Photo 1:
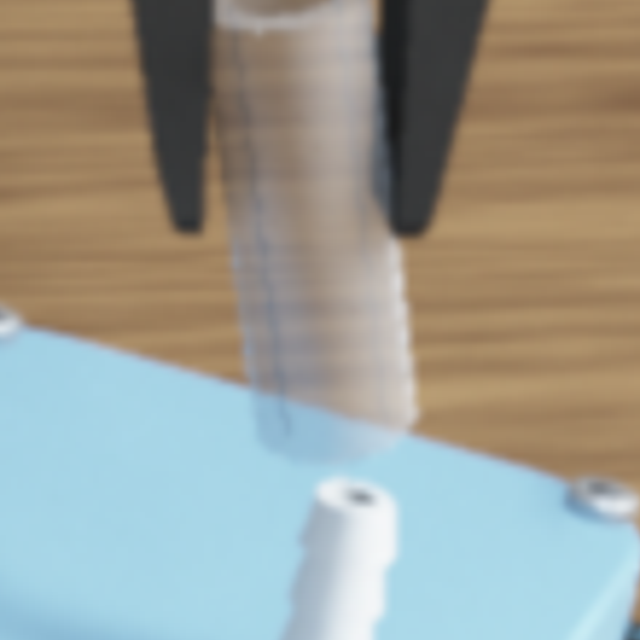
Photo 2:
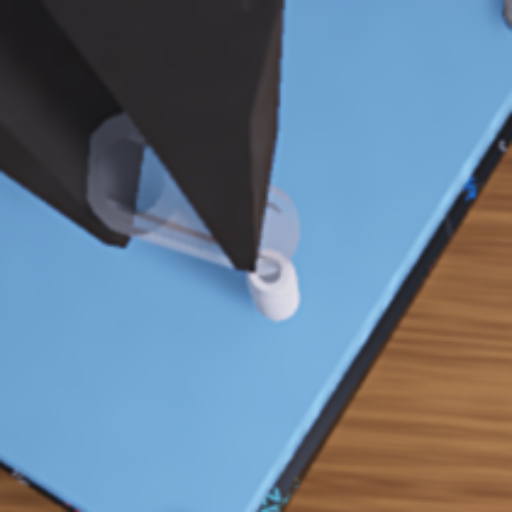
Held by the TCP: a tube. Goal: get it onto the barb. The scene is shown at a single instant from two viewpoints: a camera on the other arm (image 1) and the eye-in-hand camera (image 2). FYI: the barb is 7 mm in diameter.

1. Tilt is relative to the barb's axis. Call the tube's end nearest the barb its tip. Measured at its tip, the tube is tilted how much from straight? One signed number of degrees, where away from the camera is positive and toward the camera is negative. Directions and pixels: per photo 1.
+12°
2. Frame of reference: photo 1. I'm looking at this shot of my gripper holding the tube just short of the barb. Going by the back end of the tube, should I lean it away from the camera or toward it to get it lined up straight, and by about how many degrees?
Away from the camera, 12°
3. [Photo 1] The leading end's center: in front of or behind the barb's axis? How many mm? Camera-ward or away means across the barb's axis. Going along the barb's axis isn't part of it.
behind, 3.9 mm
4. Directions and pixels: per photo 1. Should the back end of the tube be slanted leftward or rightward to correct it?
It should be slanted rightward.
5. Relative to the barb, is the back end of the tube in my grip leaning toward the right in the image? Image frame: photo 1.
No
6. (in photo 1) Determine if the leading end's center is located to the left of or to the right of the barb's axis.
left
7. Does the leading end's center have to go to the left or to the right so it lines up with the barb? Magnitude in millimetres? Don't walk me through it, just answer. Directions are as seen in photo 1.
right, 2.4 mm
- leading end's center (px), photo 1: [335, 424]
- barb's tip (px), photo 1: [355, 496]
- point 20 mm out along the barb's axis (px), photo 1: [408, 237]
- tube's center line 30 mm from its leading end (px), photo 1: [290, 54]
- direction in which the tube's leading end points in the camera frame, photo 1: [0.14, 0.84, 0.53]
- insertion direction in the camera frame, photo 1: [-0.16, 0.91, 0.39]
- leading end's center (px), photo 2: [260, 229]
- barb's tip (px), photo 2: [269, 270]
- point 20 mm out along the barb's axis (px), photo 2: [259, 233]
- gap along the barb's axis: 3.7 mm
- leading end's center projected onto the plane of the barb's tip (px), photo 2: [261, 236]
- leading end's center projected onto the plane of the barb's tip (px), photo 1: [326, 470]
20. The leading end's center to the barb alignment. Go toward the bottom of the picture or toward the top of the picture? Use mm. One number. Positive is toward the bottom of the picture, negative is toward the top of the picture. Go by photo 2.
4.5
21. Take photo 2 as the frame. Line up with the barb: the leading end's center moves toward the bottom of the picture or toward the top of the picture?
down
